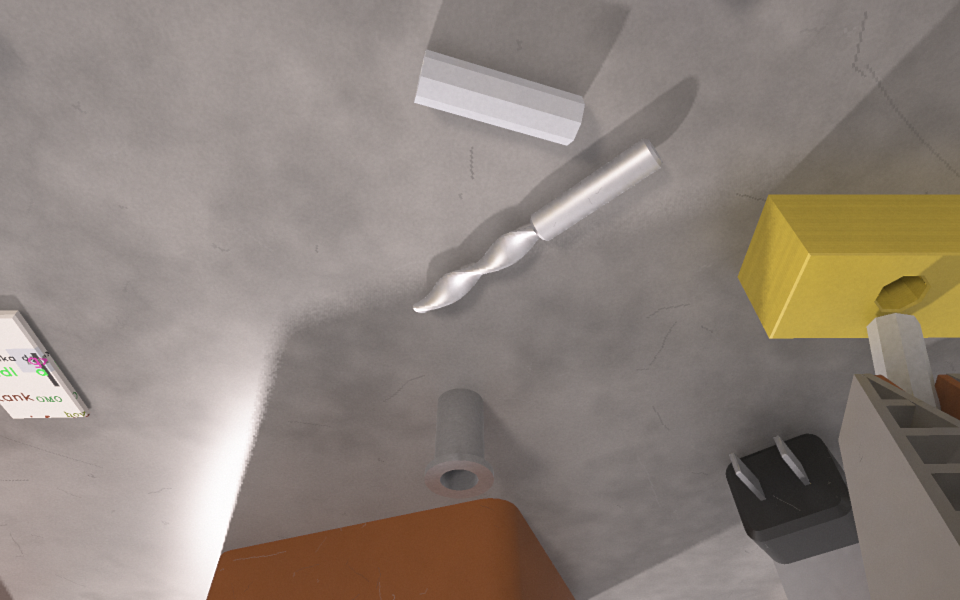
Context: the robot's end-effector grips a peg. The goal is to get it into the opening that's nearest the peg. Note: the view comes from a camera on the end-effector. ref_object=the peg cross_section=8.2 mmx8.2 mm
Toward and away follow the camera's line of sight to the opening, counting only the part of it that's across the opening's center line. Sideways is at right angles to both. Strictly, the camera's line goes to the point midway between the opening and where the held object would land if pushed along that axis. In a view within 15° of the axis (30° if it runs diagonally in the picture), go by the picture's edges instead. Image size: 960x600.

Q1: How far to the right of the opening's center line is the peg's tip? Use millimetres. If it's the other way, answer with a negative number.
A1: -4.6
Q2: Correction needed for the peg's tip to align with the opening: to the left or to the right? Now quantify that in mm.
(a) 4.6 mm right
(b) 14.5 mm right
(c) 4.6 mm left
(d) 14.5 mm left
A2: a
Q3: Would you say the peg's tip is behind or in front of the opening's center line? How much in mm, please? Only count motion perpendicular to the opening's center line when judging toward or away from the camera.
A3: 3.9 mm behind
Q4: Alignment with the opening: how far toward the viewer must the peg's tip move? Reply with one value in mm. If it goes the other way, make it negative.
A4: 3.9
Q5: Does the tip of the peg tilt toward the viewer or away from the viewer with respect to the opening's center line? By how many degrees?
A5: 2 degrees toward
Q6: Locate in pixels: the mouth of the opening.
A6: [902, 294]
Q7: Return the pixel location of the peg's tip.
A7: [892, 325]
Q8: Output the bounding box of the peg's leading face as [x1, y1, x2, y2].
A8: [867, 313, 919, 337]
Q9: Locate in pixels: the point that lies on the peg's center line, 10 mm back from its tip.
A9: [902, 370]
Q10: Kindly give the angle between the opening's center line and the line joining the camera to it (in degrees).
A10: 52
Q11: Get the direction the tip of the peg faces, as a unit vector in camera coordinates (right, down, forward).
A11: [0.19, -0.82, 0.55]
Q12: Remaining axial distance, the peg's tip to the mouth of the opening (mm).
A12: 2.4 mm
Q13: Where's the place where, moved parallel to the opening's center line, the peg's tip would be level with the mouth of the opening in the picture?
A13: [886, 317]
